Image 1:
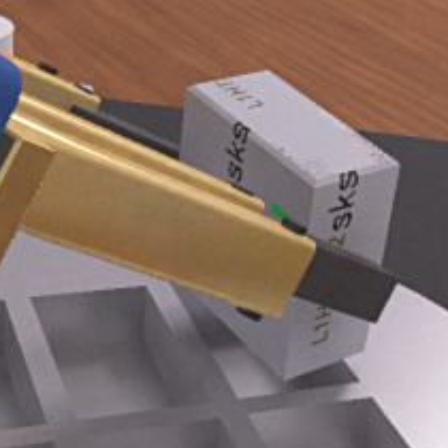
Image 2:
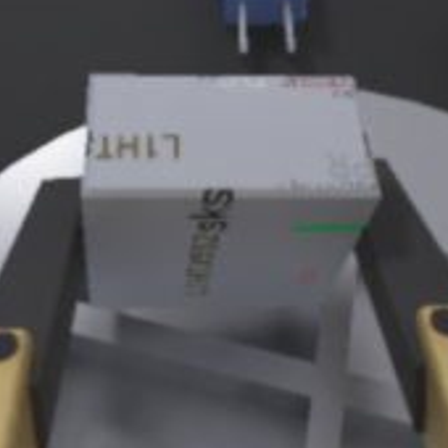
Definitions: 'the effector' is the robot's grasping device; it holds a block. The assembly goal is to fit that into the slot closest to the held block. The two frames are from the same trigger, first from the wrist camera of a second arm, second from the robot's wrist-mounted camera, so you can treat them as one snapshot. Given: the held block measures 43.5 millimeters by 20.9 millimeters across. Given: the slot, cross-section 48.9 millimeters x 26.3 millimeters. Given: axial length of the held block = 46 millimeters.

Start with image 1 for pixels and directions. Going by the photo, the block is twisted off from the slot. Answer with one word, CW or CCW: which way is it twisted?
CCW
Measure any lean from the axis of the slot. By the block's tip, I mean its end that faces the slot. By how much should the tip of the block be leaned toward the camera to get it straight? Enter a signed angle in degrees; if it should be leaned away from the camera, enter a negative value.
7°
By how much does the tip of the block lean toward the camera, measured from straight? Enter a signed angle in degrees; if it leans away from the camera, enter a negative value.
-7°
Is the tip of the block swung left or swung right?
It's swung left.
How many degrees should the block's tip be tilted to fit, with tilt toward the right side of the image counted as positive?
3°
